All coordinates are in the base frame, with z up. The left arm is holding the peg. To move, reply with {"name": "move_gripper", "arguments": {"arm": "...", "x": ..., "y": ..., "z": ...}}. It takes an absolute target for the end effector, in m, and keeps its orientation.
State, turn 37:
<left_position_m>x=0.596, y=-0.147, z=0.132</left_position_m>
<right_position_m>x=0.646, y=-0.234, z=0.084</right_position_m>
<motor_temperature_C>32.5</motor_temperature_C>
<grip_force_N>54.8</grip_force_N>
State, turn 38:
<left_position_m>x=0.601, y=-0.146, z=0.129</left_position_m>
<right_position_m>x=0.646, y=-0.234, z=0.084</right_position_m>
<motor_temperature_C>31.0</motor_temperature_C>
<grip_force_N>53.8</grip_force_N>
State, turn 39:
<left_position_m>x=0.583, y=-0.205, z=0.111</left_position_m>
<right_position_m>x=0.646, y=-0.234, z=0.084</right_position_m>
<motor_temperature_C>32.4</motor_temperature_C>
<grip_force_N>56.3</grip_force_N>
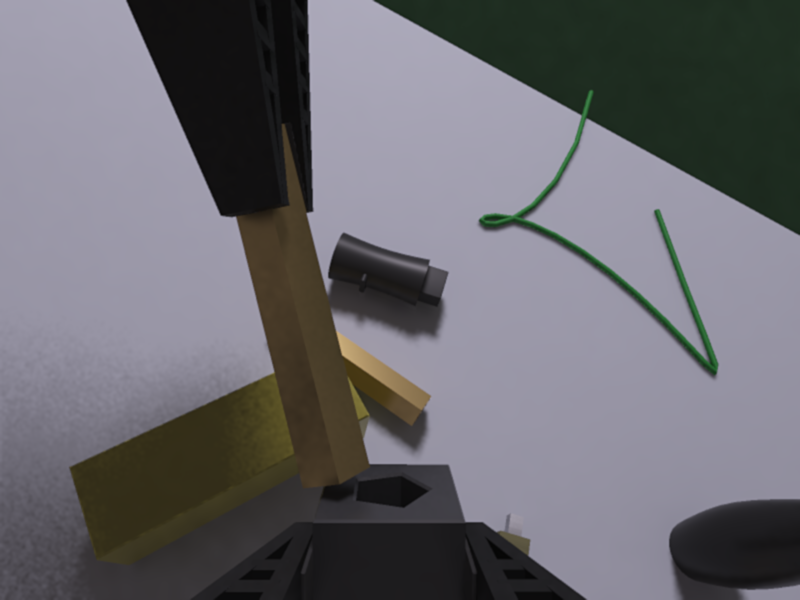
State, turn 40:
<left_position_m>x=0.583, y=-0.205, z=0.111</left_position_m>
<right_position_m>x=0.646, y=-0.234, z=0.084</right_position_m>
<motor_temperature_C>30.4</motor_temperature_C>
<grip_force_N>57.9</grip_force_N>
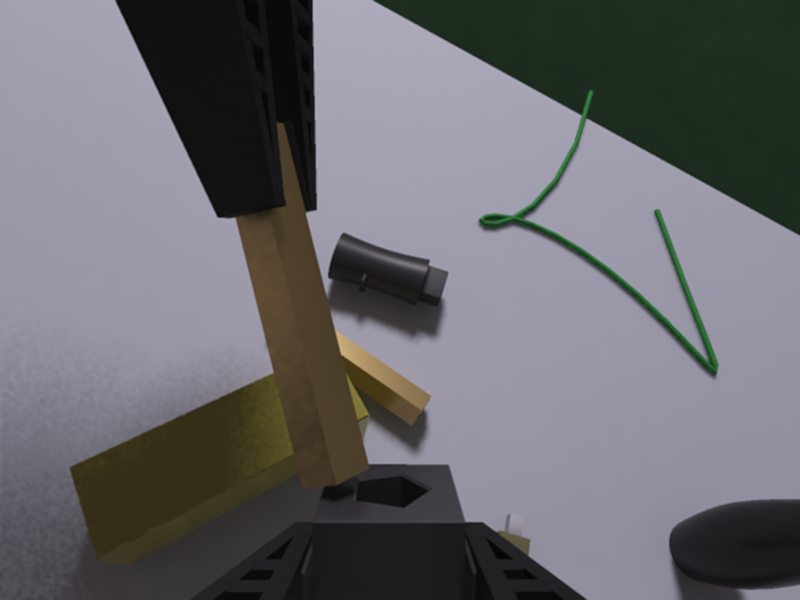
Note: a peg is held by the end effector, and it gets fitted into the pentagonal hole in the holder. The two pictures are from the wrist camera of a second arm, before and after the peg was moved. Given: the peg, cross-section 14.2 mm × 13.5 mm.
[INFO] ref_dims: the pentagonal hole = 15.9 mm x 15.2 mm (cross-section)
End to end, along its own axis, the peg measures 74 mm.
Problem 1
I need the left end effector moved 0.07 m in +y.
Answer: {"name": "move_gripper", "arguments": {"arm": "left", "x": 0.583, "y": -0.135, "z": 0.111}}

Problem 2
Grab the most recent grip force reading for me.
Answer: 57.9 N
